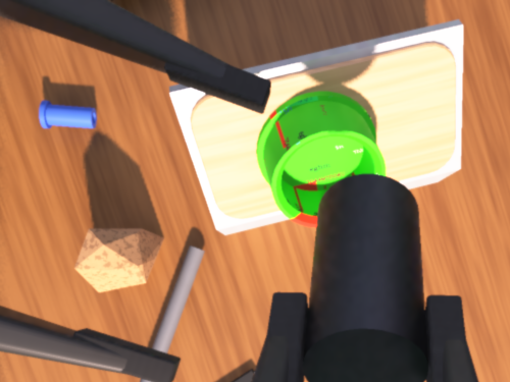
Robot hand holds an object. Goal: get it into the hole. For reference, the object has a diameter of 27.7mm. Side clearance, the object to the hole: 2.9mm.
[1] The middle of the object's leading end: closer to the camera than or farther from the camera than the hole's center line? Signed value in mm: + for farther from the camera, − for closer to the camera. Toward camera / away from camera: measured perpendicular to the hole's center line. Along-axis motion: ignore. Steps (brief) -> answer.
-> Tip at (368, 215), hole at (329, 181)
Gap along the axis ≈ 47.3 mm
Pushed straight in, it lands at (329, 123)
Its miss has a component of 53.6 px closer to the camera
Scale that way ≈ 2.48 px/mm
Offset = 53.6 / 2.48 = 21.6 mm
=> -21.6
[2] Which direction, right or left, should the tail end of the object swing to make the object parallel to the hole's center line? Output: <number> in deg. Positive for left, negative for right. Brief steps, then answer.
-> Tip at (368, 215)
50 mm back along its center line: (365, 357)
If it were straight, that would be at (426, 352)
The difference has a component of 58.5 px left
At about 4.47 px/mm, that's 58.5 / 4.47 = 13.1 mm
Its tail end leans asin(13.1 / 50) = 15° that way, so its tip points right
=> -15
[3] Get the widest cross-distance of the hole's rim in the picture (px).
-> 97 px
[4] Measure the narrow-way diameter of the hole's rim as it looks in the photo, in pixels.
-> 77 px
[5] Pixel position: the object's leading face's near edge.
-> (354, 175)
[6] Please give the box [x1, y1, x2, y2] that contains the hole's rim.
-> [282, 140, 376, 219]
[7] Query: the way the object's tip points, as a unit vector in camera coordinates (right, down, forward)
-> [0.04, -0.73, 0.68]
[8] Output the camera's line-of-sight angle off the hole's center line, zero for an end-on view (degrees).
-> 38°
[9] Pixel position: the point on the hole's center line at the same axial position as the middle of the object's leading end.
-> (365, 274)
